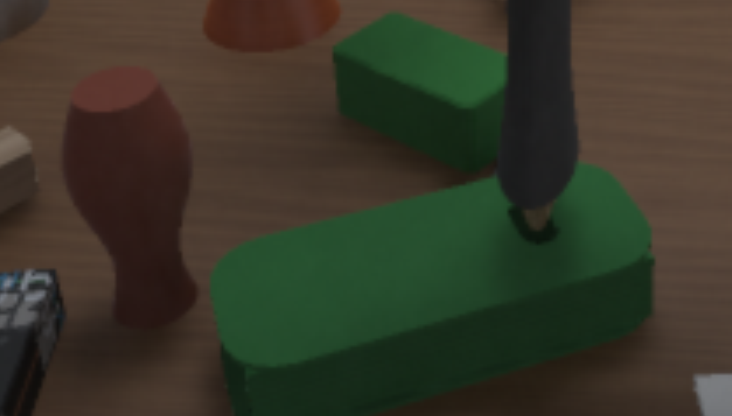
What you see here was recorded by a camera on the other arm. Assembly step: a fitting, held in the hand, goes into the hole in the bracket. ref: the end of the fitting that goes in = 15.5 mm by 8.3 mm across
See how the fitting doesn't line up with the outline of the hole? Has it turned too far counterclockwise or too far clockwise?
clockwise
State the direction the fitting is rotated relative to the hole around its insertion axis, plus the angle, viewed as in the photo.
clockwise, 28.3°
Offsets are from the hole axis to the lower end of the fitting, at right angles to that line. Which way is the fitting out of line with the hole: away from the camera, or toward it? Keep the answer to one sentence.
It is out of line toward the camera.
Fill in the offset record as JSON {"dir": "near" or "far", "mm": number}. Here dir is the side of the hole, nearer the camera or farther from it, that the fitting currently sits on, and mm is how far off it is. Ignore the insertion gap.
{"dir": "near", "mm": 2.4}
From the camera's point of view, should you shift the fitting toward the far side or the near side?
The far side
